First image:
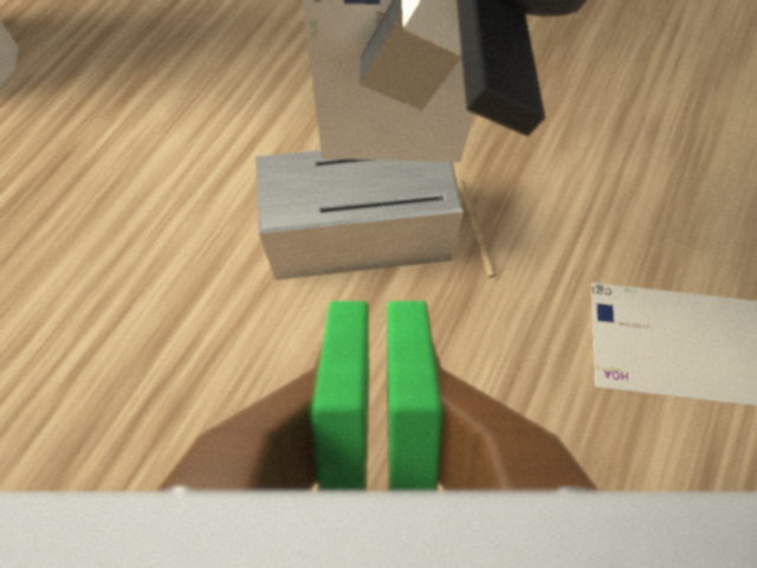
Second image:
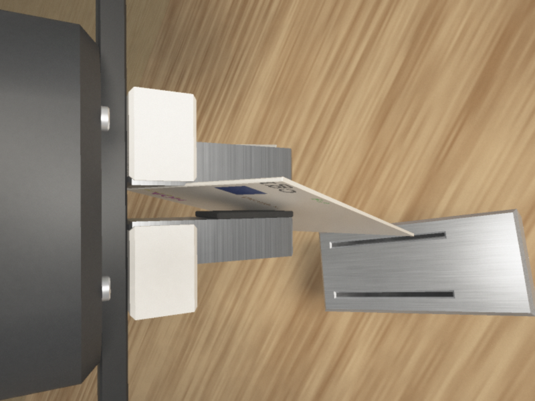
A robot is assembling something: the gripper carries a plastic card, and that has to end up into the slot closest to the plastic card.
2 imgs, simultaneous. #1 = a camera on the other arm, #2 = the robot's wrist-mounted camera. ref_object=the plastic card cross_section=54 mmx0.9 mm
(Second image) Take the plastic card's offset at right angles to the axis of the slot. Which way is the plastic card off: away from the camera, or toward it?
away
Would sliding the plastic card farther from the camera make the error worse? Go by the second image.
Yes
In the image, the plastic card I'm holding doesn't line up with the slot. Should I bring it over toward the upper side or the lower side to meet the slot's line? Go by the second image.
lower
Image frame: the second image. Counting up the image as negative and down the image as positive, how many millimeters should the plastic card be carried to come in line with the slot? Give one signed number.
+2.3 mm
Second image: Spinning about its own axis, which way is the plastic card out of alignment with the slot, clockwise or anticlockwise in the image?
It's out clockwise.
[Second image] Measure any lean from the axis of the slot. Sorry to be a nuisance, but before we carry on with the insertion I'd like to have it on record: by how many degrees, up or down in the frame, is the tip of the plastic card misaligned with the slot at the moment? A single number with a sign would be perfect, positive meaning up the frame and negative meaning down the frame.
-5.1°
